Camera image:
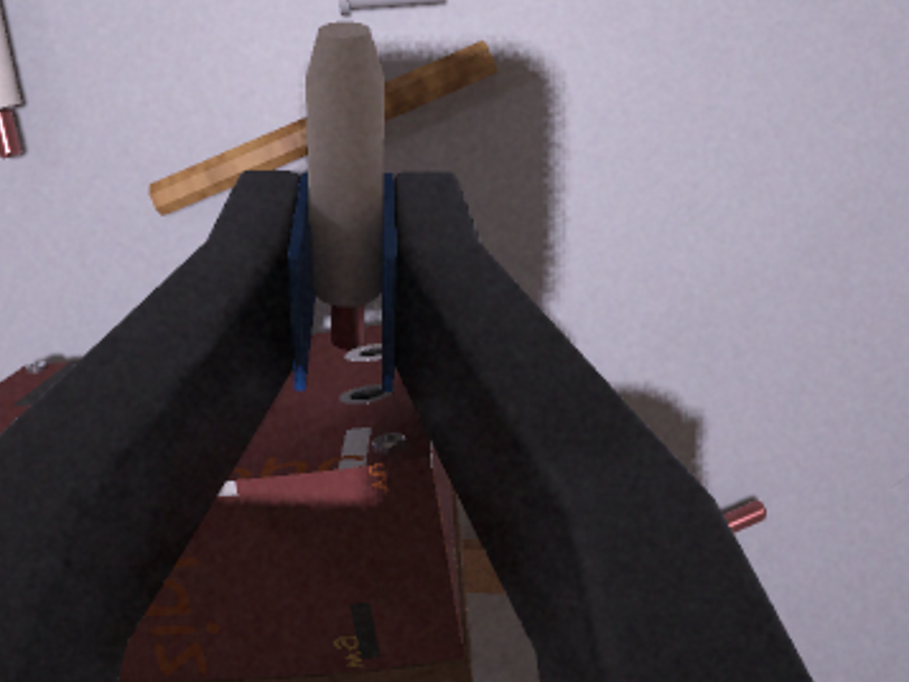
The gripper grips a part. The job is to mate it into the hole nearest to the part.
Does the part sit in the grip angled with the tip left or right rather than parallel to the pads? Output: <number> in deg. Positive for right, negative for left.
0
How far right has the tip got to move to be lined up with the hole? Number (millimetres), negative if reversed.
2
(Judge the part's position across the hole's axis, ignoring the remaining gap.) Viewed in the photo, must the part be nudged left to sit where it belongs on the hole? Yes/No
No
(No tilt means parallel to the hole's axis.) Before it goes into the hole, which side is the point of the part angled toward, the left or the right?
It's angled toward the left.
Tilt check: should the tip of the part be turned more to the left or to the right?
right
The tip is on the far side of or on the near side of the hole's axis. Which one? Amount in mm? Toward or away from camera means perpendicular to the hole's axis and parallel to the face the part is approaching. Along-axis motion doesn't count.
1 mm to the near side
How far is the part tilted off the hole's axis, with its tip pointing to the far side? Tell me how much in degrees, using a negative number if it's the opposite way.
23
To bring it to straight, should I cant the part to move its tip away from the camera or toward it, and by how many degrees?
Tip toward the camera, 23°
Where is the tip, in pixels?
(348, 343)
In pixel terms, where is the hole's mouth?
(367, 394)
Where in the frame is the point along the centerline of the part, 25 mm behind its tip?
(346, 208)
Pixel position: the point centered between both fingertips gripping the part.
(348, 236)
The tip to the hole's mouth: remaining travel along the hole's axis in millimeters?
9 mm
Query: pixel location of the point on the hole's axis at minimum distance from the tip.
(357, 340)
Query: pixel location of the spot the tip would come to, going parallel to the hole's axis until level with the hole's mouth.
(357, 396)
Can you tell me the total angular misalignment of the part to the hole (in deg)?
24
